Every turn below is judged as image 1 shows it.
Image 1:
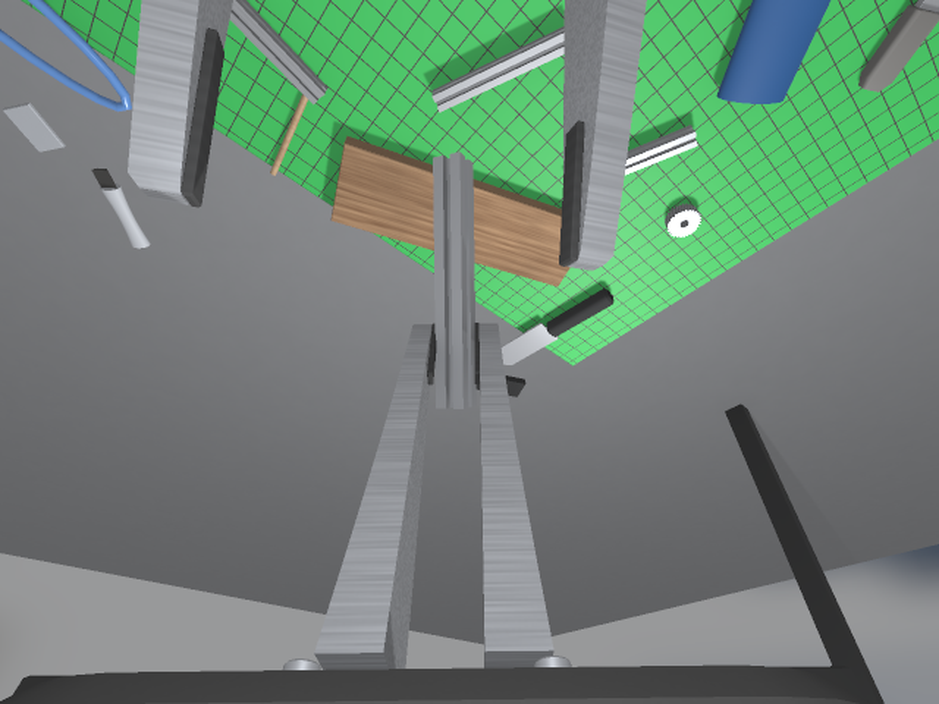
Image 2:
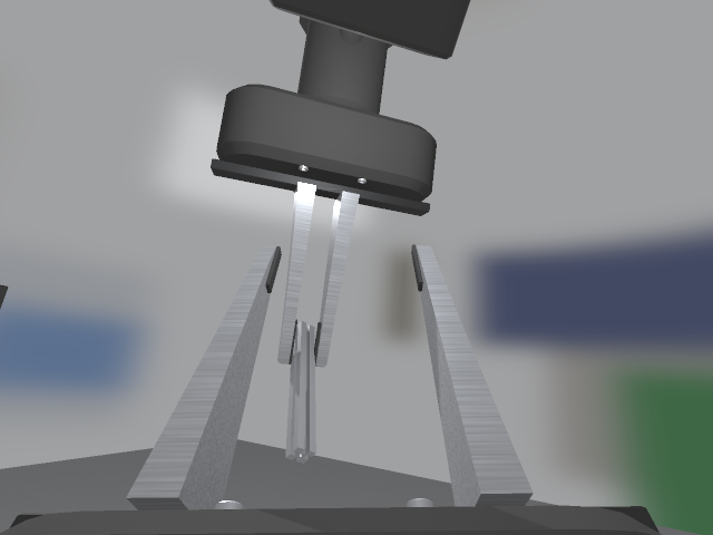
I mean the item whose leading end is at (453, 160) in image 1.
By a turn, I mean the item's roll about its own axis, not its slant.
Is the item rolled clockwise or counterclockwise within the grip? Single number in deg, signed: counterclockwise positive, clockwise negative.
25
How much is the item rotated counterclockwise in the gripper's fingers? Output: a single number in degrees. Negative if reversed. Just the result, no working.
25
